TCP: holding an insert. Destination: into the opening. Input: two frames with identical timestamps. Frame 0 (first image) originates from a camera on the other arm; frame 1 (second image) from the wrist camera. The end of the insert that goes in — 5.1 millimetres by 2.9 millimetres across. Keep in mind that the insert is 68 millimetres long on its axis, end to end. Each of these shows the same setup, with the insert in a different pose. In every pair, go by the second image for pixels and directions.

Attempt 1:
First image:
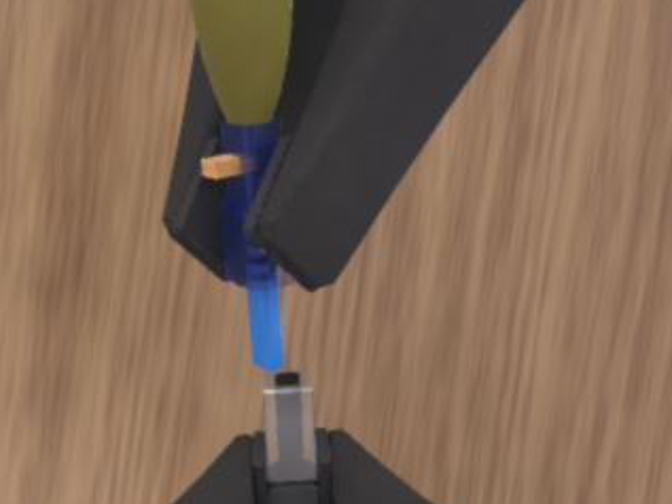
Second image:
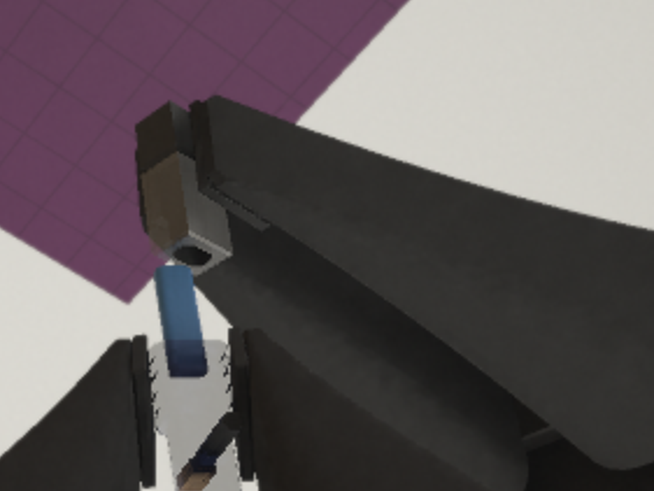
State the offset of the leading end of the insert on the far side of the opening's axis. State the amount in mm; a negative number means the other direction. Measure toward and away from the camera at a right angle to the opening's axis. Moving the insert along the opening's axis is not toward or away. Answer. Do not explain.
+0.3
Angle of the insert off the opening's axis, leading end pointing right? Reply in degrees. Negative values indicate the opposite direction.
-1
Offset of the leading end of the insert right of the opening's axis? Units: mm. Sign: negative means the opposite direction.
-3.0
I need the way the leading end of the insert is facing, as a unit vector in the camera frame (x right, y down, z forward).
[-0.11, -0.90, 0.42]

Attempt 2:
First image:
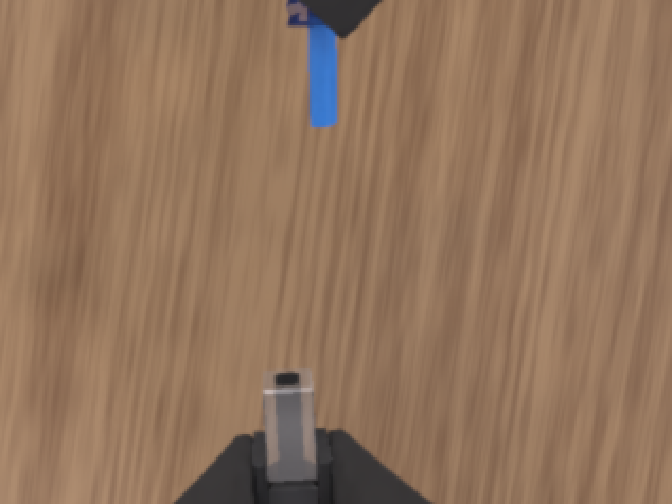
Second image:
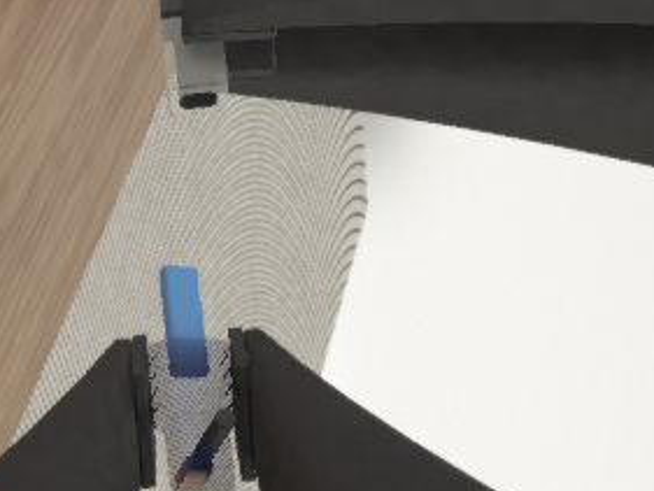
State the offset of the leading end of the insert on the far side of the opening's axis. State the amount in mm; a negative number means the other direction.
-6.8
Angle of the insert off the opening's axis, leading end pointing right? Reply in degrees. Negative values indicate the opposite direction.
-2
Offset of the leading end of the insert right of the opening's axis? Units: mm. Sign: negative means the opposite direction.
-5.1
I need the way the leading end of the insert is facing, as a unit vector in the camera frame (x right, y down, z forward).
[-0.07, -0.89, 0.45]

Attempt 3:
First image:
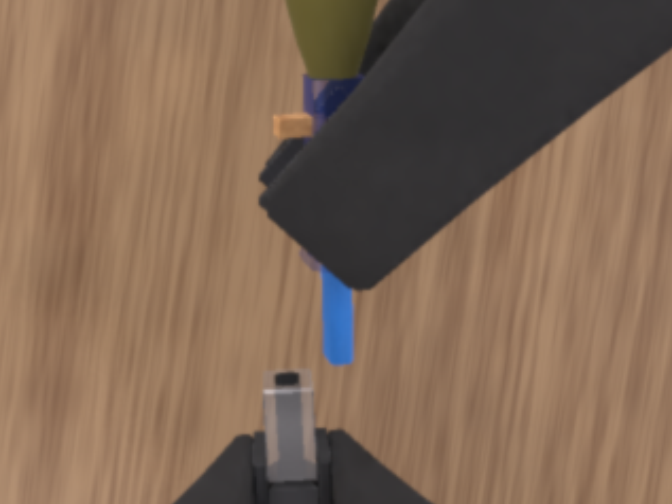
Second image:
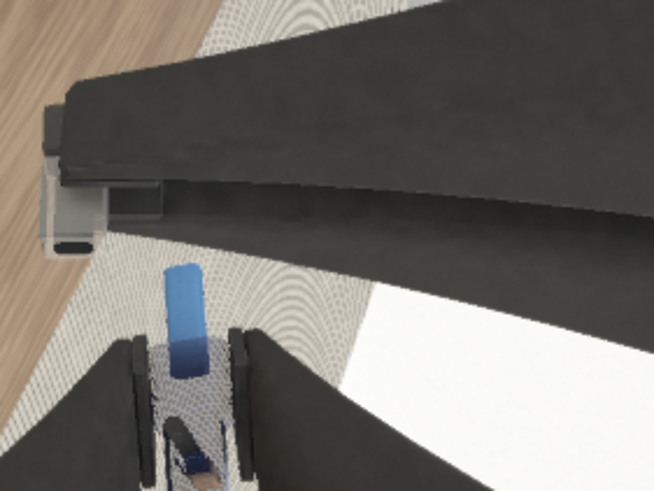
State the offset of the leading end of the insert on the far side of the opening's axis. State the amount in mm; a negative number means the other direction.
-7.7
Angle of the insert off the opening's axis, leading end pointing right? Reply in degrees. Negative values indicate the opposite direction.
-3
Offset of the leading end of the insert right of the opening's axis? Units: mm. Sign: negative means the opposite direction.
+15.3
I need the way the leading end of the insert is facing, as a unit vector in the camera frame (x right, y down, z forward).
[-0.03, -0.91, 0.42]

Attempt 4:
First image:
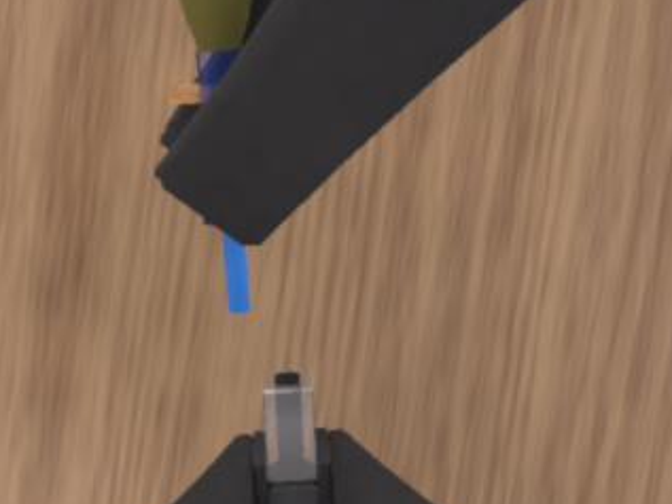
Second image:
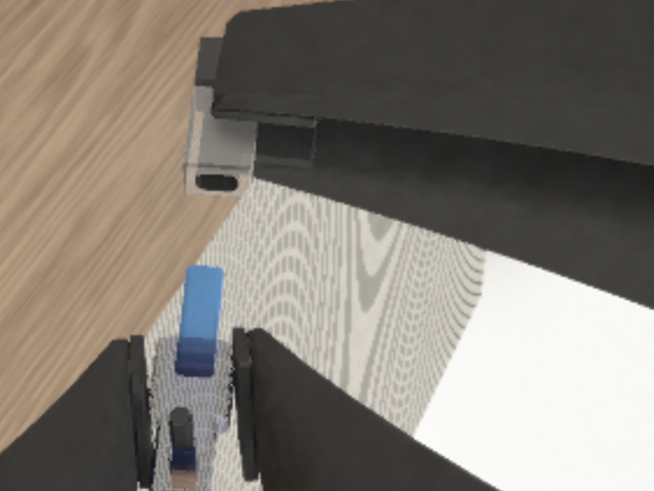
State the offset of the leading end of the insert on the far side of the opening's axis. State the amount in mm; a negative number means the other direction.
+6.0
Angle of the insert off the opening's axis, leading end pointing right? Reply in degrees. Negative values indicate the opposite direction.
0
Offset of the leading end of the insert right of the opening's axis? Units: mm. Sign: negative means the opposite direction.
-0.1
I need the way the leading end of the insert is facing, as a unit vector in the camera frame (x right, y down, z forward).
[0.14, -0.89, 0.44]

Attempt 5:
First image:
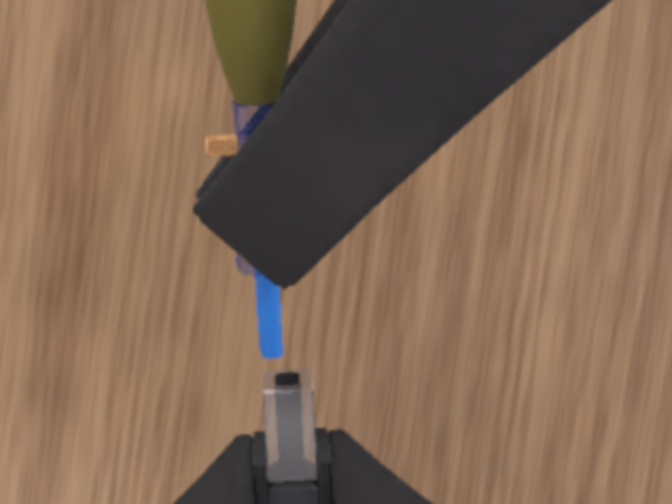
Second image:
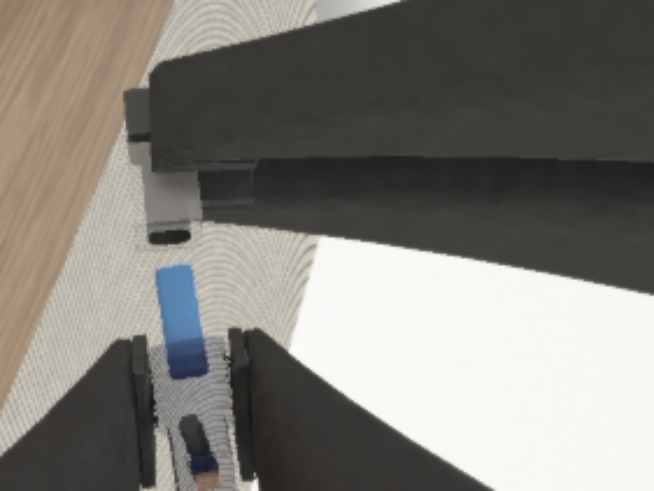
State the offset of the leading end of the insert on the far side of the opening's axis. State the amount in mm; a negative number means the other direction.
+2.0
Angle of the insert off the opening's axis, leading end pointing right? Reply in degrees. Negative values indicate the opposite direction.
-3
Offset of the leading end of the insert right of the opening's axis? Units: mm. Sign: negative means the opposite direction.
+0.1
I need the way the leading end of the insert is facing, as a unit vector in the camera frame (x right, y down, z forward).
[-0.10, -0.90, 0.43]

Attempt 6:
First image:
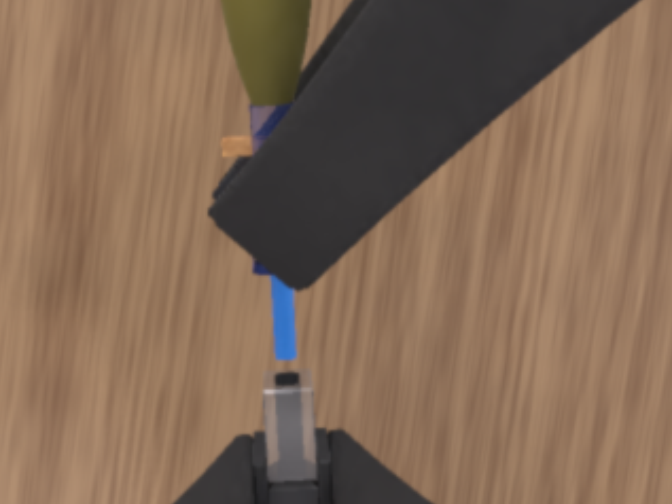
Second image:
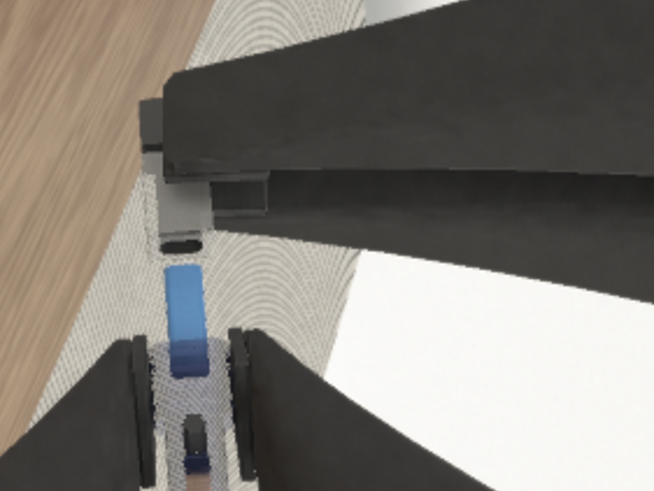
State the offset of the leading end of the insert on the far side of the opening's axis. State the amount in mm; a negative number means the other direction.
0.0
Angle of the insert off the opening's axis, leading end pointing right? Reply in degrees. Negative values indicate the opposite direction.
0
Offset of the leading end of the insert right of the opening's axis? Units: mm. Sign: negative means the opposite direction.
0.0
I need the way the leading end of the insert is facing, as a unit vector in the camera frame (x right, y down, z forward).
[-0.03, -0.91, 0.42]
